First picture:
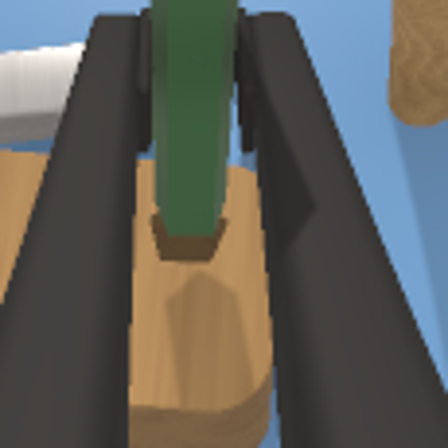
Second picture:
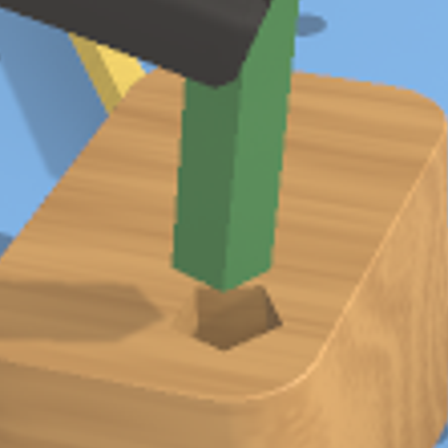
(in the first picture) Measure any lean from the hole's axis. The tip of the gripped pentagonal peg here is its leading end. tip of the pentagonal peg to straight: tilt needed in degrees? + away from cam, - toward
+8°
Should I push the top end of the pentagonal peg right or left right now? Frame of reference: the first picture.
Left
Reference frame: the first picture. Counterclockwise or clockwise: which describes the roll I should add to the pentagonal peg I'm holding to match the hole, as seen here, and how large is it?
Clockwise, 5°.
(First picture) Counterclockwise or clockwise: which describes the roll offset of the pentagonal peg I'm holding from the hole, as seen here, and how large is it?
Counterclockwise, 5°.
